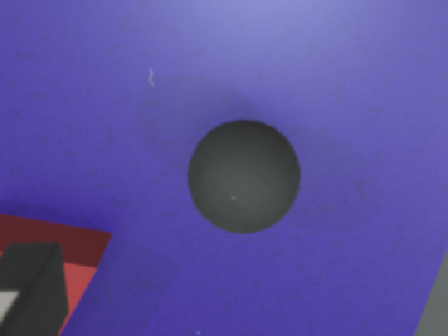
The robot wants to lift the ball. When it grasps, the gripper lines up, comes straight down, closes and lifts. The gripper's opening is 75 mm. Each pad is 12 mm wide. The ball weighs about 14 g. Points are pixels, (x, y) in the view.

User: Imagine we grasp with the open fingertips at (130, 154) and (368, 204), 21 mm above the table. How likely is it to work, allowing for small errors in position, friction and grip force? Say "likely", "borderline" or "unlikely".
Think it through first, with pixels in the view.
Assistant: Way in: clear.
The fingers overlap it by 14 mm from their tips.
Width at the pads: 33 mm
Once gripped, the pads press on it about 10° from head-on.
Weight: about 14 g
Center of mass: (244, 175), 1 mm horizontally from the middle of where it's gripped
The pads can hold that.
Answer: likely
